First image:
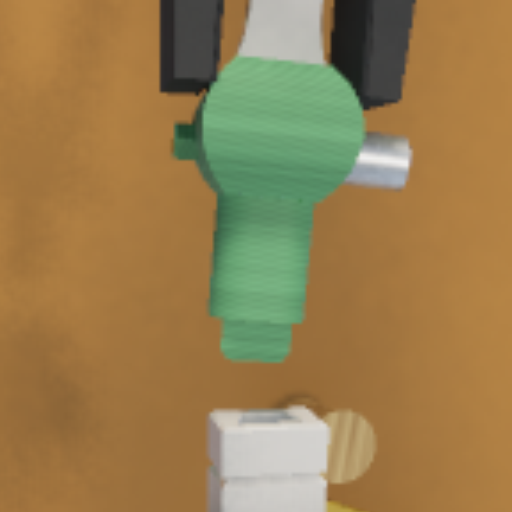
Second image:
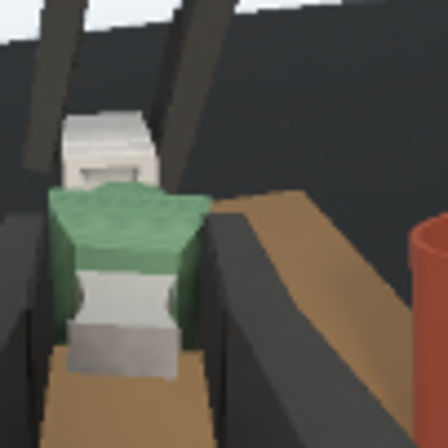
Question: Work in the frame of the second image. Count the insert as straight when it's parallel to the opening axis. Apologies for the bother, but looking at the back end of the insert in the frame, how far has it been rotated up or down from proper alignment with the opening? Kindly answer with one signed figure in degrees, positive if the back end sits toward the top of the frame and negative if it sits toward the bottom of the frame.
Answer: -1.7°

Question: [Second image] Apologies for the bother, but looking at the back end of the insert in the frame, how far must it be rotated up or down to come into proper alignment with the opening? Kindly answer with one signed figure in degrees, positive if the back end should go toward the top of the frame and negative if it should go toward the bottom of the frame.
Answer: +1.7°

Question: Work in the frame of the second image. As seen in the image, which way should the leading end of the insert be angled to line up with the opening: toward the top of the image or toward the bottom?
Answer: bottom

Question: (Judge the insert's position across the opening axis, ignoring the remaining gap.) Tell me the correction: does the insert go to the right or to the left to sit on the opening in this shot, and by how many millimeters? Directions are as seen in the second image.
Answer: To the left, 2 millimeters

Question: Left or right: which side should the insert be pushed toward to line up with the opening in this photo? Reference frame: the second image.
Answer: left

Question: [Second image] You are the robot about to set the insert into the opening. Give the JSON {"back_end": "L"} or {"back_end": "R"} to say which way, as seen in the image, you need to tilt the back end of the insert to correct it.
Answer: {"back_end": "R"}
